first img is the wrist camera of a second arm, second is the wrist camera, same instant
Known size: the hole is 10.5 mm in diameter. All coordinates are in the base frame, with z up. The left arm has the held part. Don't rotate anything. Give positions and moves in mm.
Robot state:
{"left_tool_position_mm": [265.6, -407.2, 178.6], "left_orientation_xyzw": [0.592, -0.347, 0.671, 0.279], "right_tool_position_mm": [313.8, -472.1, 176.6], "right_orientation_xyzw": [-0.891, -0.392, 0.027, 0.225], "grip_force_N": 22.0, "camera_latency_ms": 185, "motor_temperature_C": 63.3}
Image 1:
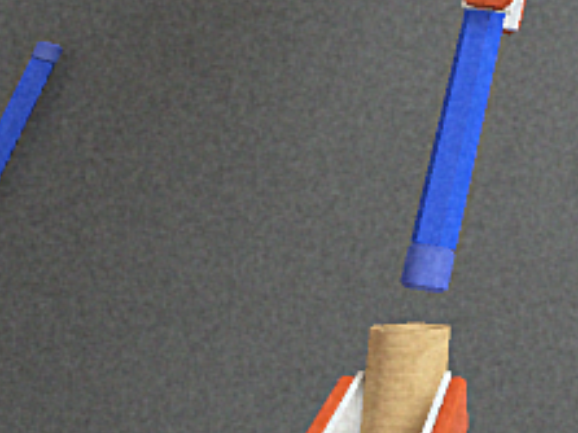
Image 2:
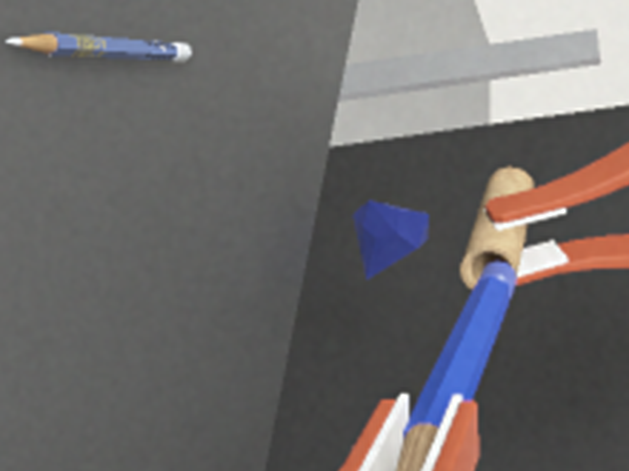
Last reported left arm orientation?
[0.592, -0.347, 0.671, 0.279]
